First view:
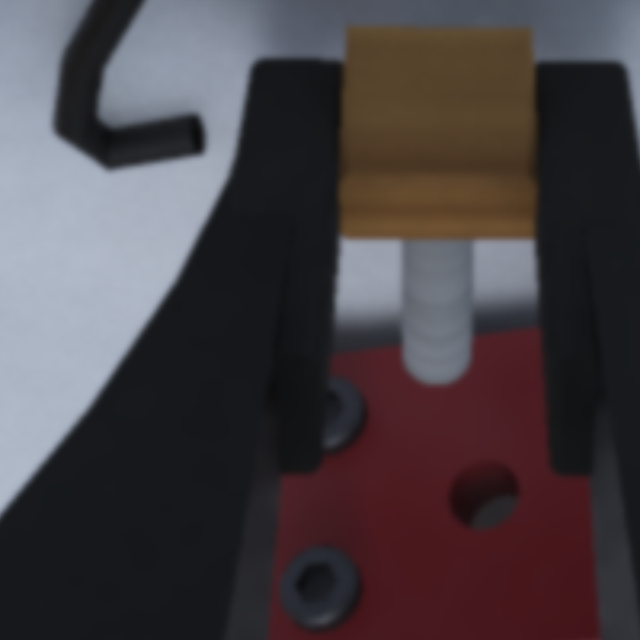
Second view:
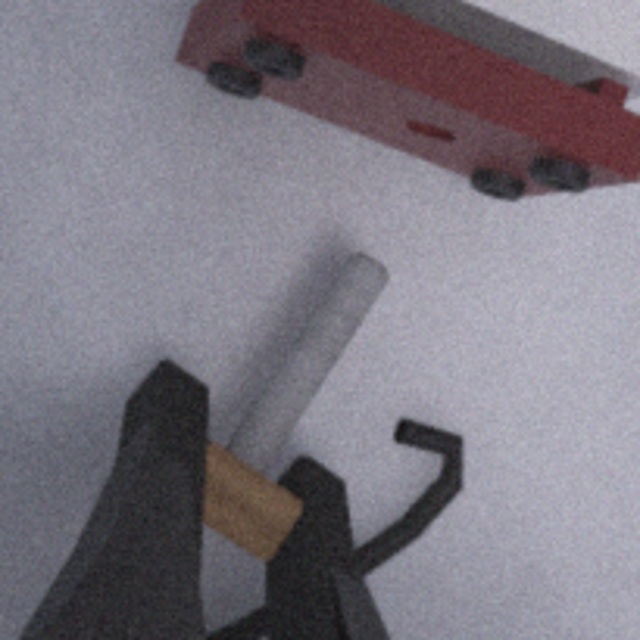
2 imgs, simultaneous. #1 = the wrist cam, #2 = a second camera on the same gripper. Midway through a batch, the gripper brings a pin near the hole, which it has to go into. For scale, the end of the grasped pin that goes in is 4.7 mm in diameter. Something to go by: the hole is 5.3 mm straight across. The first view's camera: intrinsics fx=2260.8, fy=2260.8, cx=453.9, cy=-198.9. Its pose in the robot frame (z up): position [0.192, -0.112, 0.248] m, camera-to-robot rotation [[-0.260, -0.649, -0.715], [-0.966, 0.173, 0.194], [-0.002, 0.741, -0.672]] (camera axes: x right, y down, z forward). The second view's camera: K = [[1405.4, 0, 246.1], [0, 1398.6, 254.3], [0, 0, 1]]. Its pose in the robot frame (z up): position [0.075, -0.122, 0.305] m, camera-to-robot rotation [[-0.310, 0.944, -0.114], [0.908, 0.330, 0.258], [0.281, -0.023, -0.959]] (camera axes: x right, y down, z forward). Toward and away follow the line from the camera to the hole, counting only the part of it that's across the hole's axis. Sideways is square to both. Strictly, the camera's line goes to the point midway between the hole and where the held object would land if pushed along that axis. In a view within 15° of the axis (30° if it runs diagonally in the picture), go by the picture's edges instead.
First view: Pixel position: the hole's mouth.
(483,494)

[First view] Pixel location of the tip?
(436,357)

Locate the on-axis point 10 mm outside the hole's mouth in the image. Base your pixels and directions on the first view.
(447,432)

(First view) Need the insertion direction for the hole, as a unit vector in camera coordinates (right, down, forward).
[0.26, 0.65, 0.72]

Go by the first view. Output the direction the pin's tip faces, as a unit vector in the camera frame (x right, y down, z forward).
[-0.01, 0.67, 0.74]

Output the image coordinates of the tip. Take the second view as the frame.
(372,262)

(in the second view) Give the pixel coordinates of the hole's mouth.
(430,131)

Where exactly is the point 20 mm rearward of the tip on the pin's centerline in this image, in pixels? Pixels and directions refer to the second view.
(265,427)

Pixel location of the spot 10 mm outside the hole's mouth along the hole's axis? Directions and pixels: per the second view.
(400,224)

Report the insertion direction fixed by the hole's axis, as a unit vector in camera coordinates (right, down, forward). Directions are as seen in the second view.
[0.31, -0.94, 0.11]

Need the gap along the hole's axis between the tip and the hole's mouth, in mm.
14.0

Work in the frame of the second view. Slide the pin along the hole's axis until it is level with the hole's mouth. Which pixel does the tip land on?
(413,134)

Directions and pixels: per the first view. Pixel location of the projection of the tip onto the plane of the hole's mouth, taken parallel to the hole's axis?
(487,447)

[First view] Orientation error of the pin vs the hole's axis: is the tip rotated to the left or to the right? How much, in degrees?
14° left

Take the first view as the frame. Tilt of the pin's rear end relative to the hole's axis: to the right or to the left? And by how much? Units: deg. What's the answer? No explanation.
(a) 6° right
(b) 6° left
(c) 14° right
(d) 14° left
c

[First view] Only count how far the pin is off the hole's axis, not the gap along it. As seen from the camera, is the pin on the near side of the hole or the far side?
far

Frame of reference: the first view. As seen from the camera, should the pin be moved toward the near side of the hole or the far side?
near

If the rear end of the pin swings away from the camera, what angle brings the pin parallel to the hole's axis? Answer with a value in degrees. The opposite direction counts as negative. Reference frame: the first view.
7

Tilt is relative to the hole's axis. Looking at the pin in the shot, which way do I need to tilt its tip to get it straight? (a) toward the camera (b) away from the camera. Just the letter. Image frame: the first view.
a
